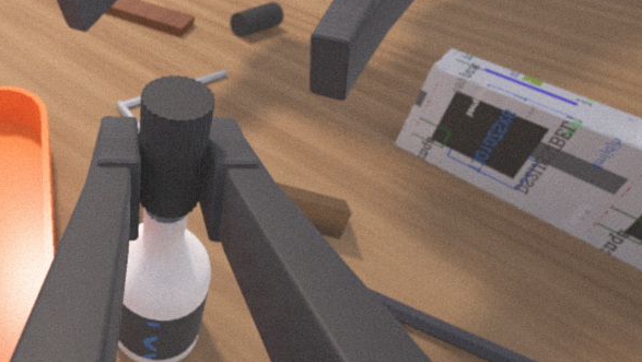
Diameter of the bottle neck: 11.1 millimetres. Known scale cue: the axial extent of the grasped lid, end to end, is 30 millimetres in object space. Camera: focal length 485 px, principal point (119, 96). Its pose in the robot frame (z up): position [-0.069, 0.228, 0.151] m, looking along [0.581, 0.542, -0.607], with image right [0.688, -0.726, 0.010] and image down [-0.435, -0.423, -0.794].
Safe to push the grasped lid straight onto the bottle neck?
Yes. It's lined up and straight, so guide it straight on.
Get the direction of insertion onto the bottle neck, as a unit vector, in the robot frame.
[0.00, 0.00, -1.00]
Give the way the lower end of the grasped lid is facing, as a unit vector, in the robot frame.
[0.00, 0.00, -1.00]
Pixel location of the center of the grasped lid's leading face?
(167, 193)
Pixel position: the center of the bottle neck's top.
(166, 206)
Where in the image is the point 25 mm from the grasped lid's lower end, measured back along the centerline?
(176, 114)
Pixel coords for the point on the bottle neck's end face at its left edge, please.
(144, 203)
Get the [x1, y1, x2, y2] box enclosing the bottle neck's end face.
[144, 189, 188, 223]
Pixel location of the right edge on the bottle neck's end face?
(188, 208)
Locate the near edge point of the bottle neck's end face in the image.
(164, 223)
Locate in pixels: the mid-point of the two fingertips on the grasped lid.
(166, 152)
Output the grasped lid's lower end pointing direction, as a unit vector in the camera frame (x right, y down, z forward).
[-0.01, 0.79, 0.61]
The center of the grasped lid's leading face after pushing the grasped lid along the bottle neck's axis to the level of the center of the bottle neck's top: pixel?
(166, 205)
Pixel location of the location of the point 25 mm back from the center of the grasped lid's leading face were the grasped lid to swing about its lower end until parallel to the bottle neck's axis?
(176, 114)
